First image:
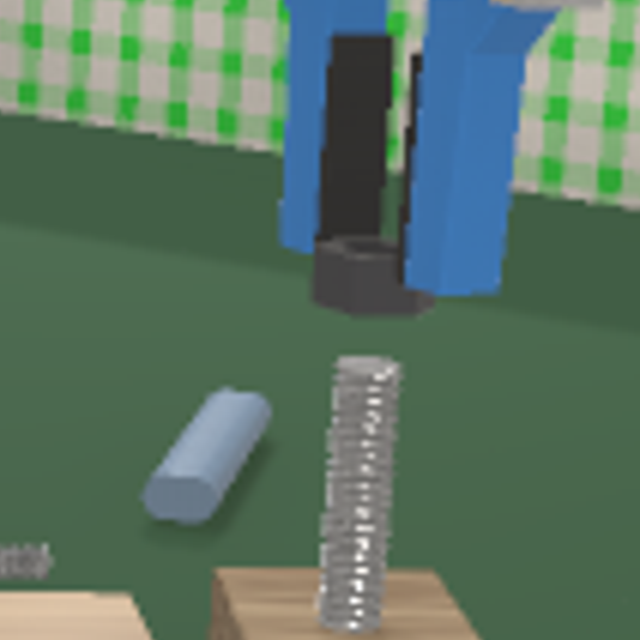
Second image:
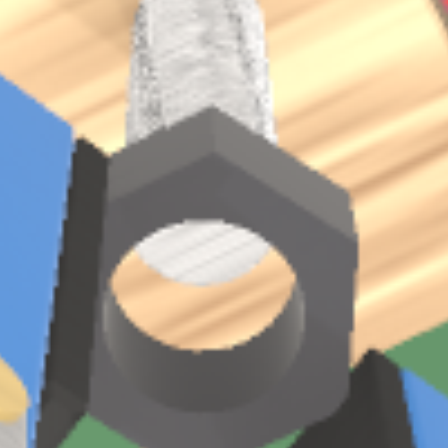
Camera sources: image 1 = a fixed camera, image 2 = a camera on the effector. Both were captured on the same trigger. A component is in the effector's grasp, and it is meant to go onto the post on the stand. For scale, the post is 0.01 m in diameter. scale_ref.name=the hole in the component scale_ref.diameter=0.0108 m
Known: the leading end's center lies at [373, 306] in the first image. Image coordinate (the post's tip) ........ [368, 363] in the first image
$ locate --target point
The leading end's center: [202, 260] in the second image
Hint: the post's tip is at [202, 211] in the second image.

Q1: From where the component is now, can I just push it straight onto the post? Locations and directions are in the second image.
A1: Yes. It's lined up and straight, so guide it straight on.
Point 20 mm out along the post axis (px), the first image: [378, 228]
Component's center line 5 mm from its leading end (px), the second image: [203, 293]
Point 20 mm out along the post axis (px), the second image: [205, 343]
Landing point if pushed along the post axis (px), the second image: [201, 208]
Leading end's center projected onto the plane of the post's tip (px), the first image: [368, 363]
